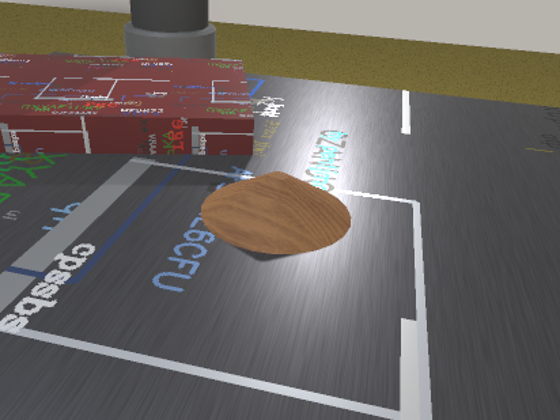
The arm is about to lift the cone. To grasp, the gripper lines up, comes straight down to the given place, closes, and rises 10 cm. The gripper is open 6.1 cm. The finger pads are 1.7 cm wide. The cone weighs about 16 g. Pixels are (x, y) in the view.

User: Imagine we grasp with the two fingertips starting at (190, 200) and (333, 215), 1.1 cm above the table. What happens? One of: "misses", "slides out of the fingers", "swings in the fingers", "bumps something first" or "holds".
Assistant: slides out of the fingers
